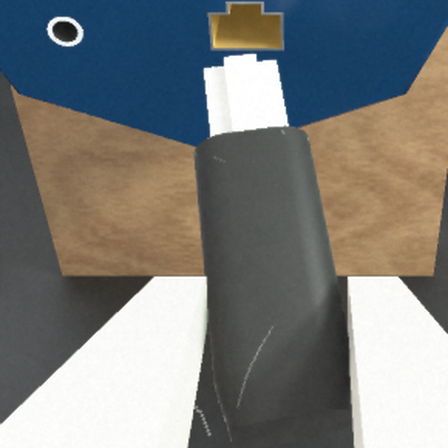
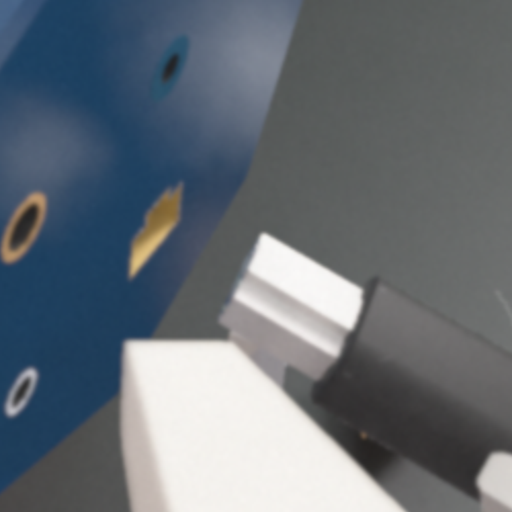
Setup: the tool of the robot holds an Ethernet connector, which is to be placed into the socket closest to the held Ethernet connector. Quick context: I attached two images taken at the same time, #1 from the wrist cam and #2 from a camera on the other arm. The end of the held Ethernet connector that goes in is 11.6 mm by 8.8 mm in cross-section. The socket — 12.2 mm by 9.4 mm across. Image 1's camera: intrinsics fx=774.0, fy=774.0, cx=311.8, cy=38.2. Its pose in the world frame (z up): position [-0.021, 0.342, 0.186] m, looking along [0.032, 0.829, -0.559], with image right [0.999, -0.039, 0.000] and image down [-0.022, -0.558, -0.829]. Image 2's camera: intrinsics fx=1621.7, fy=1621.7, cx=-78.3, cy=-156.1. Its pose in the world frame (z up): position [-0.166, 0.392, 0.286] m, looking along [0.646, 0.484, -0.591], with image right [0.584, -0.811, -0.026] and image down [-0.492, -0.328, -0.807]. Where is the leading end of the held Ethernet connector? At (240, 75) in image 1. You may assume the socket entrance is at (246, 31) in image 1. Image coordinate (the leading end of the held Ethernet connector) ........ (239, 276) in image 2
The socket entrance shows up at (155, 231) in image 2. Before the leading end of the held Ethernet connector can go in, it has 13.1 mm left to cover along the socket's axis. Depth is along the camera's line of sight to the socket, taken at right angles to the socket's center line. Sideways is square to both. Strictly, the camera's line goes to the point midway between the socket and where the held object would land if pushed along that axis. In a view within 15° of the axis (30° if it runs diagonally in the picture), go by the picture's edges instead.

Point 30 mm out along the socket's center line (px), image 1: (232, 145)
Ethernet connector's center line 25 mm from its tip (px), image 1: (260, 213)
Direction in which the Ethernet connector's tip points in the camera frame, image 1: [-0.17, -0.76, 0.63]
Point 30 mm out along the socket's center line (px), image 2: (356, 340)
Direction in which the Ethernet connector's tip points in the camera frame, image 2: [-0.86, -0.47, 0.21]
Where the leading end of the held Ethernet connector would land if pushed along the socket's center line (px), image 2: (155, 231)
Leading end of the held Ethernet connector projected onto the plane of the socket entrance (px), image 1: (246, 31)
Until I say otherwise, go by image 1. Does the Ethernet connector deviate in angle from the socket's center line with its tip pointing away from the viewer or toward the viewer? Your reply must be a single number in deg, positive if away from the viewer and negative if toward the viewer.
-15
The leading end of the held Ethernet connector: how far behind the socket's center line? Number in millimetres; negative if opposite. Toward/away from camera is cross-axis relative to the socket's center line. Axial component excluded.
0.0
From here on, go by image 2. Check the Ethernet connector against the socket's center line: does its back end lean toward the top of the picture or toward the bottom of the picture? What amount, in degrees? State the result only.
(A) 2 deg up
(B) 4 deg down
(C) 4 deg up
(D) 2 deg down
D
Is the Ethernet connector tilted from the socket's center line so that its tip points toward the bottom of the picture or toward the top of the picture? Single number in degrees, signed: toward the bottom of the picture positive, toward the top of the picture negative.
-2
